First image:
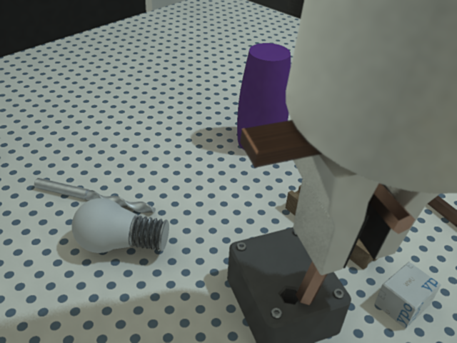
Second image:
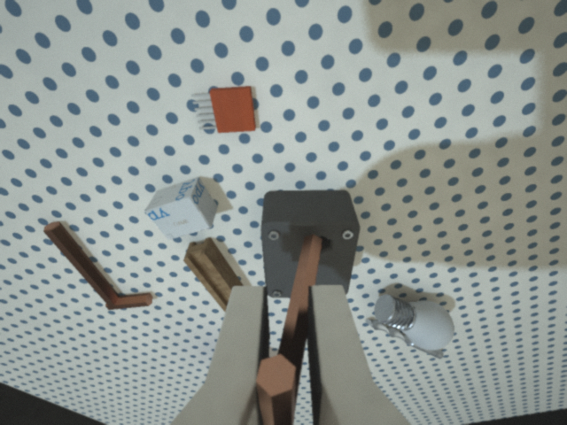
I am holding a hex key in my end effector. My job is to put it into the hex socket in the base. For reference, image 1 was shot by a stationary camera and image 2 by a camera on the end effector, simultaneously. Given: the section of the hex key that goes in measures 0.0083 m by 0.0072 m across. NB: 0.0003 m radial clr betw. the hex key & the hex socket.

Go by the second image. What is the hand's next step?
Tilt the hex key's rear end 12 deg right and 2 deg farther from the camera, pivoting on its tip. Shift the hex key 3 mm right and 5 mm farther from the camera. Then slide it straight in.
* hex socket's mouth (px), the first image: (290, 295)
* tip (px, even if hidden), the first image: (304, 297)
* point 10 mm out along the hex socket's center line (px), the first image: (293, 280)
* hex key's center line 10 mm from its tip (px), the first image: (312, 282)
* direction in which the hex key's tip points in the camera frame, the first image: [-0.24, 0.80, 0.55]
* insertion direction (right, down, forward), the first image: [-0.05, 0.78, 0.62]
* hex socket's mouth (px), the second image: (321, 245)
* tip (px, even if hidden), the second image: (313, 240)
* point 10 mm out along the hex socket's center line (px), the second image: (323, 262)
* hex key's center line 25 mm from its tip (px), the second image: (303, 288)
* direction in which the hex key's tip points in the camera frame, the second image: [0.21, -0.59, 0.78]
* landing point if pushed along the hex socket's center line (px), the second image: (312, 237)
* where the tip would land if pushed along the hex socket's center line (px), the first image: (303, 301)
